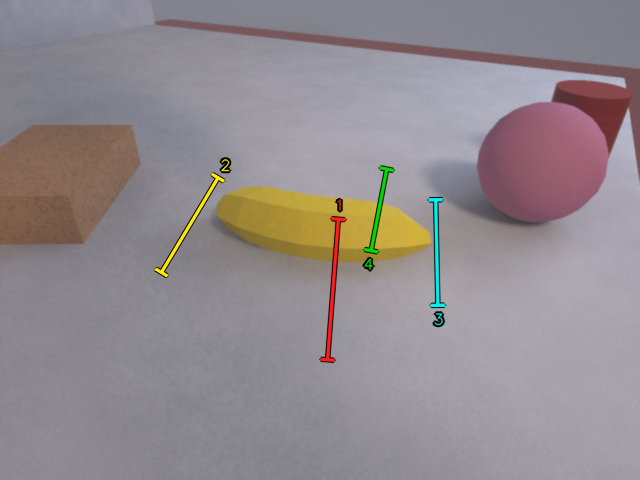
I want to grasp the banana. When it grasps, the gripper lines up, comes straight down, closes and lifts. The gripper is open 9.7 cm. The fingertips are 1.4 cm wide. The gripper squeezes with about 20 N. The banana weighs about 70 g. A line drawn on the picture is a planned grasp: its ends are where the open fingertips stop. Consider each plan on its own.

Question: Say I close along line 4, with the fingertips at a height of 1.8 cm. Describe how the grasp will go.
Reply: It slips out of the fingers as they lift.

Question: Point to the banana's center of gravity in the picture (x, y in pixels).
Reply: [311, 224]

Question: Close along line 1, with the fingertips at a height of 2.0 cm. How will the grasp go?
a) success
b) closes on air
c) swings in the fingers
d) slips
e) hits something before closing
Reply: e
